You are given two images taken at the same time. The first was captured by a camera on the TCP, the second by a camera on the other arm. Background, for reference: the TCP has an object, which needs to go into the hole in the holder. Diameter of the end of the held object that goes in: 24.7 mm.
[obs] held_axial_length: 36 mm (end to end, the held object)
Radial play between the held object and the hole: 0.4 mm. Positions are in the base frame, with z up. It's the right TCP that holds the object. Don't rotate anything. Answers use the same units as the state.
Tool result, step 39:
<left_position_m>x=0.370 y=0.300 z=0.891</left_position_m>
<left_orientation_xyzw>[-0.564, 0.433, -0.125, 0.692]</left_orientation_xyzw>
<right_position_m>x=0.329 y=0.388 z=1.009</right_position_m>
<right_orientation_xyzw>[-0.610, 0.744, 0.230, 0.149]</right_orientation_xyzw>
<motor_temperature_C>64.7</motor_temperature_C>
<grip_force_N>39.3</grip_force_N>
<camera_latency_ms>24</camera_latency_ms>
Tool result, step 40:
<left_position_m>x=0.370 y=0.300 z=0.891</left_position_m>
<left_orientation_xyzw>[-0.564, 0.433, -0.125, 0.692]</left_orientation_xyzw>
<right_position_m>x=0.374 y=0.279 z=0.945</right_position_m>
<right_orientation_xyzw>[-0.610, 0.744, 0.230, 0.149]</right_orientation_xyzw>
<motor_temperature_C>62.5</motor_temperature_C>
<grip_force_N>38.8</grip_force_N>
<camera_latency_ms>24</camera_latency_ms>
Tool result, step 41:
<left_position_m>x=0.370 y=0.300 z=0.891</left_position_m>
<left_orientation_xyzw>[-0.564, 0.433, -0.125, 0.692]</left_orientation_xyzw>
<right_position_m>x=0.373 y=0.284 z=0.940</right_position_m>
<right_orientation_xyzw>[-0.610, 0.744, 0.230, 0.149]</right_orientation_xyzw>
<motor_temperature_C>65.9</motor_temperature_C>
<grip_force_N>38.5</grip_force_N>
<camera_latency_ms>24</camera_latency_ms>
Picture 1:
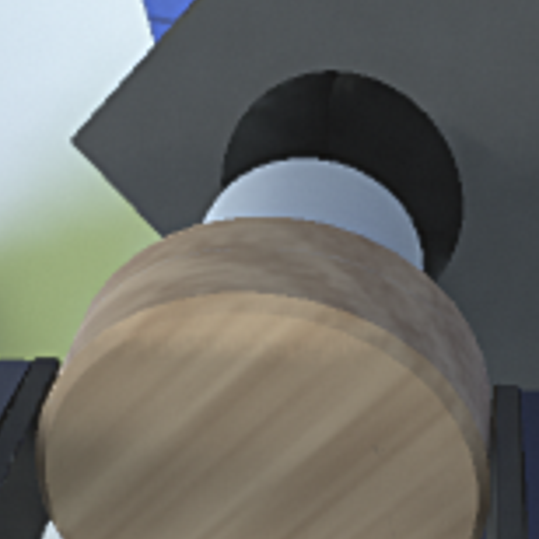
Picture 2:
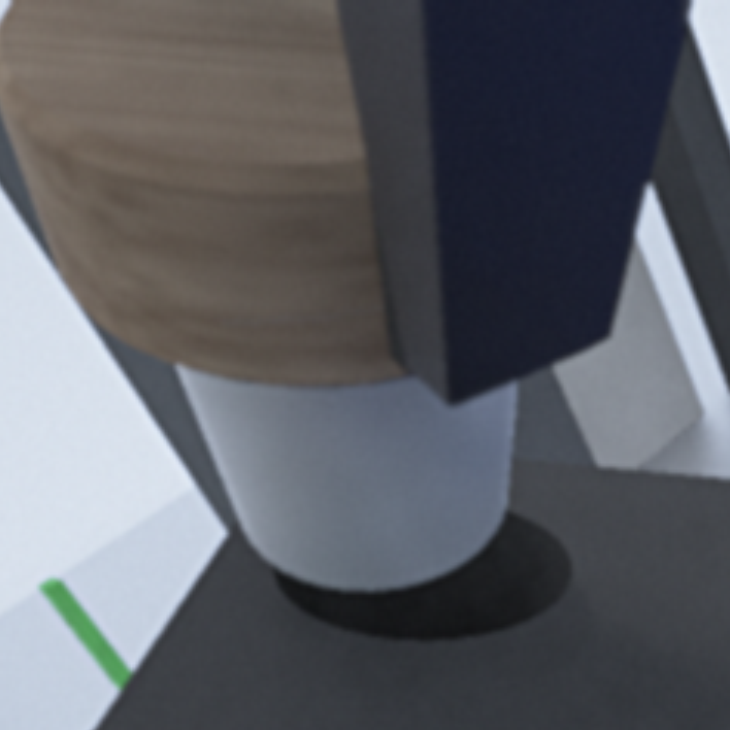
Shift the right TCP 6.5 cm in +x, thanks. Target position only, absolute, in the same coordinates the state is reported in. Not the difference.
x=0.438 y=0.284 z=0.940
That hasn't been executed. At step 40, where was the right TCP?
x=0.374 y=0.279 z=0.945
